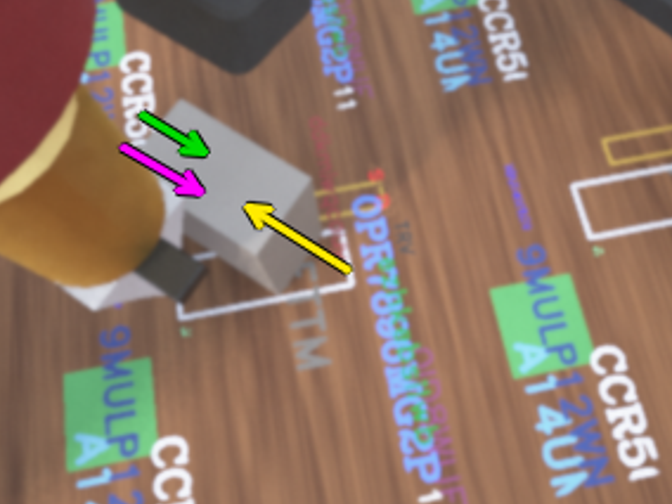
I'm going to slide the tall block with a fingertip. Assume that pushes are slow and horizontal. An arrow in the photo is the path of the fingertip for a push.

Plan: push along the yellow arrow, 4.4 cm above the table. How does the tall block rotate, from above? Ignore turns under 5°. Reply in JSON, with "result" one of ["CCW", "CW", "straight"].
{"result": "straight"}
